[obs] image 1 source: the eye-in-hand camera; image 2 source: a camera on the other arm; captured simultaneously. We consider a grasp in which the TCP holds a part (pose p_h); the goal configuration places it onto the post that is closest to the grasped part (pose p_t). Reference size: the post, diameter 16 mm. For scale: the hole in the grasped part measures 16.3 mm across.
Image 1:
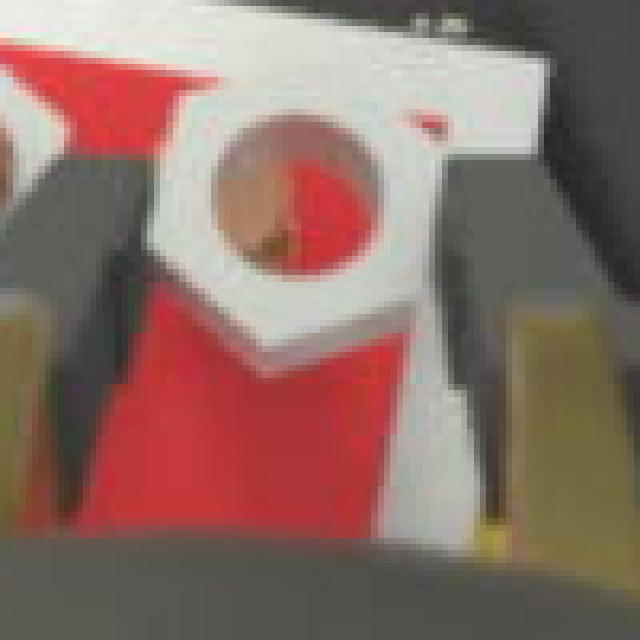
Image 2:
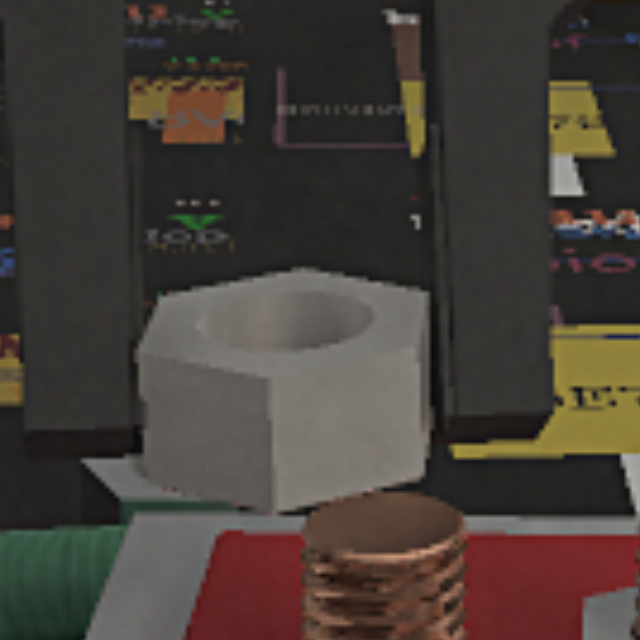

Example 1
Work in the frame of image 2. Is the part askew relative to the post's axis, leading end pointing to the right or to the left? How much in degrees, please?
right, 2.2°
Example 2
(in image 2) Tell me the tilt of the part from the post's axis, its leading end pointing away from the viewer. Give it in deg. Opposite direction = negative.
+0.1
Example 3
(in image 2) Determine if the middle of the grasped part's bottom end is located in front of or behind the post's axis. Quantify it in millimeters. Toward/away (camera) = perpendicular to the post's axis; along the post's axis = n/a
behind, 6 mm
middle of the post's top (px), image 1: (216, 185)
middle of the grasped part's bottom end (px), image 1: (292, 236)
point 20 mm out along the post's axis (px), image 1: (208, 118)
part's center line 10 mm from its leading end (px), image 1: (296, 206)
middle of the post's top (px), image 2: (384, 522)
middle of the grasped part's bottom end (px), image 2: (293, 451)
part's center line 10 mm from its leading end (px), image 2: (289, 355)
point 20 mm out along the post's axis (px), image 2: (385, 327)
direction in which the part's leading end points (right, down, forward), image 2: [-0.03, 0.95, 0.30]
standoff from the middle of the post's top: 5 mm
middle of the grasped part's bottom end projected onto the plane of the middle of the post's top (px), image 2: (294, 498)
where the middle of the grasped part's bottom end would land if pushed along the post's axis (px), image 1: (292, 250)
